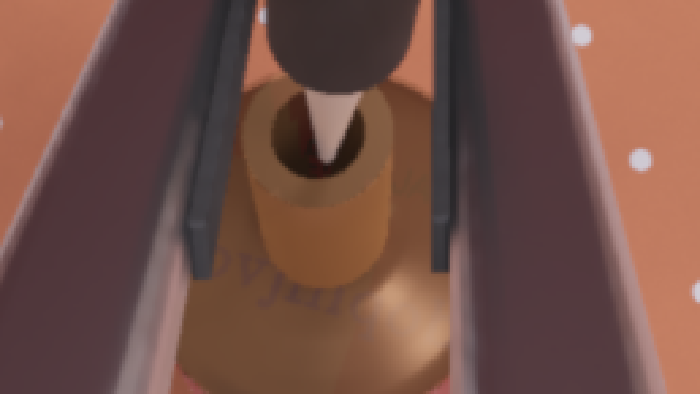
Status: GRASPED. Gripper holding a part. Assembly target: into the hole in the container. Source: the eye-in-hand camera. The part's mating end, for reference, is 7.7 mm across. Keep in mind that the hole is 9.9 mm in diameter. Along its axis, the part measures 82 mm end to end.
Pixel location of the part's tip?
(326,155)

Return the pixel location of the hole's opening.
(318,133)

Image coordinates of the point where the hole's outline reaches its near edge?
(321,178)

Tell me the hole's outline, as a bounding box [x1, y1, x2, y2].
[271, 88, 365, 179]

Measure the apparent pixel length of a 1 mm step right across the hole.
9.6

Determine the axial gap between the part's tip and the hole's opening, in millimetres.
1.7

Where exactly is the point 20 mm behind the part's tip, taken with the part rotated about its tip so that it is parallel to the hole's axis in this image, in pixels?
(323,98)

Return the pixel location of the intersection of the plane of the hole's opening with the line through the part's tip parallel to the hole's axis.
(327,159)

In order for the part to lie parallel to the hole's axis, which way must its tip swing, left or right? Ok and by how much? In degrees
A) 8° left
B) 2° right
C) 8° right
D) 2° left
B

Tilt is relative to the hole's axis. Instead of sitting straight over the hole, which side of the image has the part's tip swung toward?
Left

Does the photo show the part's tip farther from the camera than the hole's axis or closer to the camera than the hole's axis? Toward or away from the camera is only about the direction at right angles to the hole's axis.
Closer

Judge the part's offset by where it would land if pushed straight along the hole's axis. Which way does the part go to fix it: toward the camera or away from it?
Away from the camera, 2.9 mm.
